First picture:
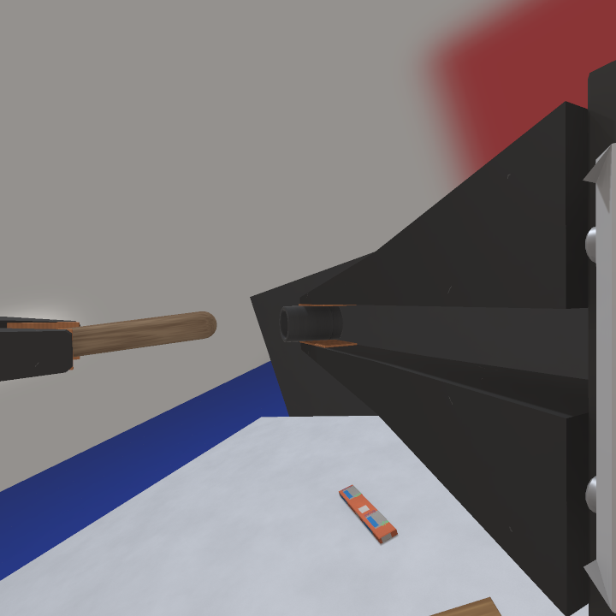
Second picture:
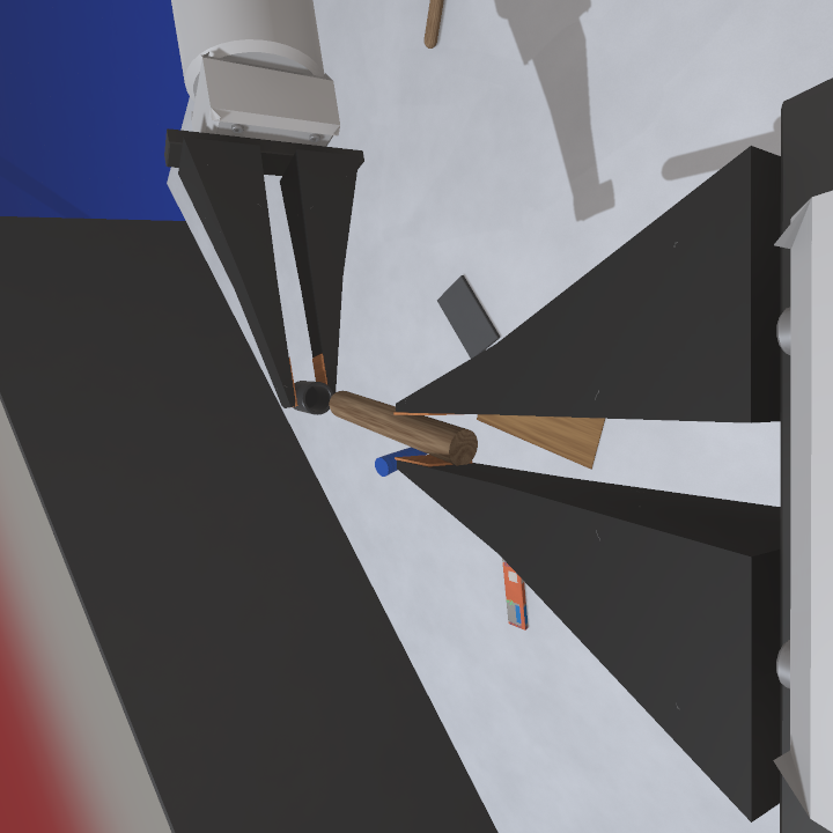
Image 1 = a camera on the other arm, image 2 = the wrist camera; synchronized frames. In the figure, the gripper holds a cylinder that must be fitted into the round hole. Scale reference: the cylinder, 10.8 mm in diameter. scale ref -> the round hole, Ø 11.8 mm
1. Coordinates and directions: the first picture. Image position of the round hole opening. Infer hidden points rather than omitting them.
(283, 324)
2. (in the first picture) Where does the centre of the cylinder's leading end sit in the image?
(216, 323)
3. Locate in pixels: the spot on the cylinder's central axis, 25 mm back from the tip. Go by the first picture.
(149, 332)
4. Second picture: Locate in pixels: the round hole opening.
(318, 398)
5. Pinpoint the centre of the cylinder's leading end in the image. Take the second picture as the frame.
(336, 402)
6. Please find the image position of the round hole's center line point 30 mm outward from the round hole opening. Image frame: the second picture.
(342, 402)
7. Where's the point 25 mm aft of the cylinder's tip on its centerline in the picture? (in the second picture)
(368, 413)
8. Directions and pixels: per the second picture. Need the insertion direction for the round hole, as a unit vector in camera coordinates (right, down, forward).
[-0.50, -0.08, 0.86]
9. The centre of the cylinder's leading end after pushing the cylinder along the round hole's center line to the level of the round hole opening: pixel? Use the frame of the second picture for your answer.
(314, 398)
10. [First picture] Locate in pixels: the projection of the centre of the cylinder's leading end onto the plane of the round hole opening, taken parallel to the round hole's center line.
(283, 320)
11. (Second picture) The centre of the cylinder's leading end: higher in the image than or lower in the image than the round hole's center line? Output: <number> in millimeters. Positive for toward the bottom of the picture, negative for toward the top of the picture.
0
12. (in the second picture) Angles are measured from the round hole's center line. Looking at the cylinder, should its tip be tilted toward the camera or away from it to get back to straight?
away
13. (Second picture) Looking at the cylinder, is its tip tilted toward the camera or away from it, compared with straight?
toward
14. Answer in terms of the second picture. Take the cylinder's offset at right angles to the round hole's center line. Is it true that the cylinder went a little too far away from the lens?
No
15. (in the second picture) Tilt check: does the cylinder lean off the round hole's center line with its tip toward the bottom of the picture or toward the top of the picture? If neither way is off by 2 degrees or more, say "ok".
up
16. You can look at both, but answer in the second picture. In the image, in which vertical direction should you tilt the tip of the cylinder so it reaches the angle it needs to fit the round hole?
Down
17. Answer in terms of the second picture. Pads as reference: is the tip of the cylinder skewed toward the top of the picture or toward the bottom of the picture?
up
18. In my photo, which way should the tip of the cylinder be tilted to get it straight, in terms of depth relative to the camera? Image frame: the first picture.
Away from the camera
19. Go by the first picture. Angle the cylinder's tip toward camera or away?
away
